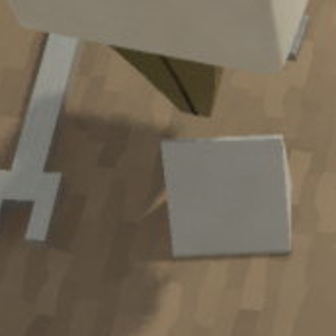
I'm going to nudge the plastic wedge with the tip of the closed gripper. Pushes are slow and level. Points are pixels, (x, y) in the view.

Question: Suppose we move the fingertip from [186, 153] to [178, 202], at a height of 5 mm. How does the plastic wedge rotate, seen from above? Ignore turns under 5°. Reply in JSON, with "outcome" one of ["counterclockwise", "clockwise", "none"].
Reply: {"outcome": "counterclockwise"}
